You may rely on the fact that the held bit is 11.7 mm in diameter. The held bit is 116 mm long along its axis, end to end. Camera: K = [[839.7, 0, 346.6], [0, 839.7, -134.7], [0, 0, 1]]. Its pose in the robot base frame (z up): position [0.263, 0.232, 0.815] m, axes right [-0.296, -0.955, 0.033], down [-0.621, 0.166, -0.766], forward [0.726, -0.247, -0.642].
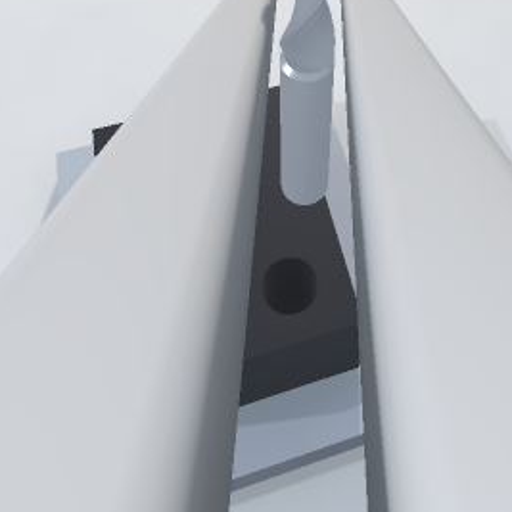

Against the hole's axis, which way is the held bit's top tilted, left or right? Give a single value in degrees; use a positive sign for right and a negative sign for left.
1
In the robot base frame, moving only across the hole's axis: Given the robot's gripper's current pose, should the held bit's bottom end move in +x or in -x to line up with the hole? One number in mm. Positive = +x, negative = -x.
-10
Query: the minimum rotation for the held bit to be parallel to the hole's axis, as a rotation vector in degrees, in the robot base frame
[-1, 0, 0]
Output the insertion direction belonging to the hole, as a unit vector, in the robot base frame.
[0.00, 0.00, -1.00]
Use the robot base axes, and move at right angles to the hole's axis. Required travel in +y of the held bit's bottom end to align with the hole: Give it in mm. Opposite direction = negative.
7
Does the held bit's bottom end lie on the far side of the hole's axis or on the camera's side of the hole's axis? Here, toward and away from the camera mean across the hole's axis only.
far side
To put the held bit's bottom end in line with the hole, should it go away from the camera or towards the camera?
towards
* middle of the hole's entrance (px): (289, 285)
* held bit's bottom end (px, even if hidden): (304, 185)
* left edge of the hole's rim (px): (261, 286)
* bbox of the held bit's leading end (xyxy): [286, 168, 323, 202]
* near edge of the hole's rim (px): (289, 314)
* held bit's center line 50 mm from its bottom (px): (307, 61)
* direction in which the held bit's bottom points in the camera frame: [-0.04, 0.77, 0.64]
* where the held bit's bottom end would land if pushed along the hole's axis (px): (304, 242)
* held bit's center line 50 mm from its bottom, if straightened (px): (304, 63)
